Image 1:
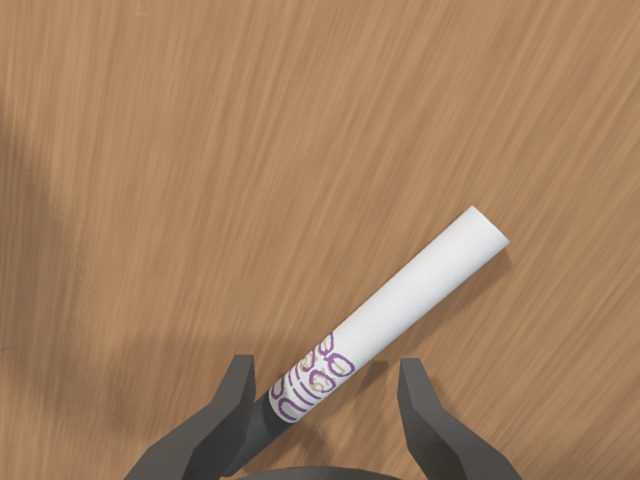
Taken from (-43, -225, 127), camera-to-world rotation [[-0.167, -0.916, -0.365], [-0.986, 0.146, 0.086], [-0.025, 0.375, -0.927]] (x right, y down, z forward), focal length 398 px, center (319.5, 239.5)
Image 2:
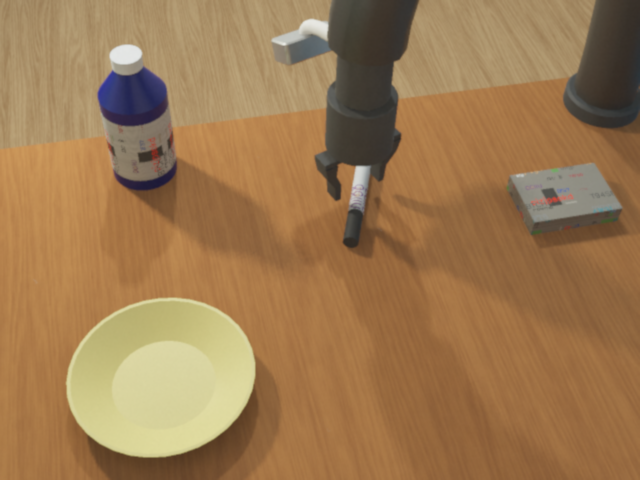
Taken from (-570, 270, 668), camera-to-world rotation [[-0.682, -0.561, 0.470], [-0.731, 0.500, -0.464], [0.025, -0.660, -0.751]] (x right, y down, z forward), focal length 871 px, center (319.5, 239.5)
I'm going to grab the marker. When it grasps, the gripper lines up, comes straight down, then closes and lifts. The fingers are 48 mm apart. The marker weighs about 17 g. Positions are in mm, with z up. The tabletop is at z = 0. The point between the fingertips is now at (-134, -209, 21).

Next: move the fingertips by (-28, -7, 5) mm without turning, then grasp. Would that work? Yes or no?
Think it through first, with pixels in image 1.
Open fingertips: (290, 446) and (429, 449)
Their height above the table: 26 mm
Way in: clear.
Between the pads: nothing. They close 9 mm short of it.
Answer: No

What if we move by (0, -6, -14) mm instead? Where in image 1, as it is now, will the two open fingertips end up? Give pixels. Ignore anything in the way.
(277, 346) and (408, 349)

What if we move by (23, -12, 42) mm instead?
(251, 414) and (476, 420)

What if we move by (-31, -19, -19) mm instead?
(327, 396) and (446, 399)
